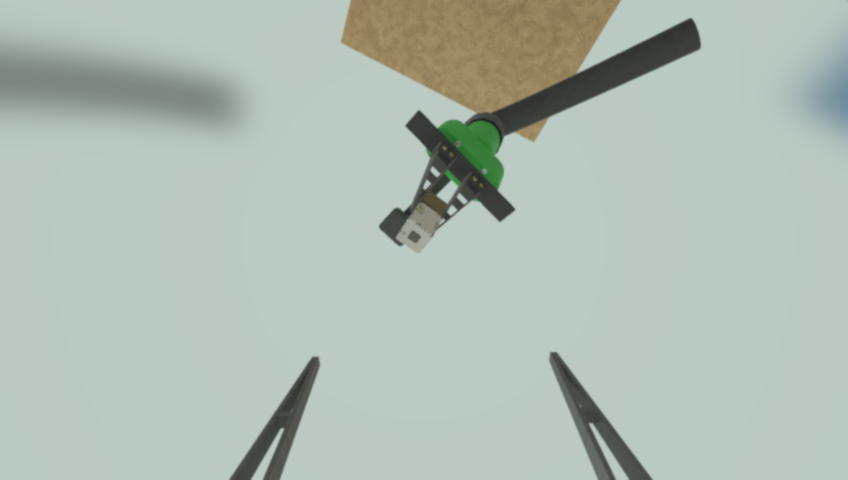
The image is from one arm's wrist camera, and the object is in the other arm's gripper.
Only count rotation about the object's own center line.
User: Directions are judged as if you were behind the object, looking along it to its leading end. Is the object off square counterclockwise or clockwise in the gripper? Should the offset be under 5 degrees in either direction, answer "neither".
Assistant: clockwise

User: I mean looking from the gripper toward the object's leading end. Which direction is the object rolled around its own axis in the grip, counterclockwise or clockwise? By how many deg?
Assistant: clockwise, 9 degrees
